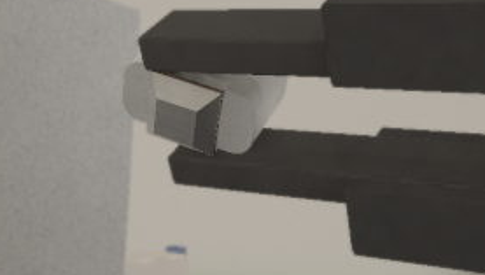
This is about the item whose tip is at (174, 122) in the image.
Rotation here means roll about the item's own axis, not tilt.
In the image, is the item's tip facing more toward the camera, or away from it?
Toward
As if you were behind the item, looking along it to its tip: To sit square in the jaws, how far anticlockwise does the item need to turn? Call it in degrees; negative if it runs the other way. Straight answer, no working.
-18.7
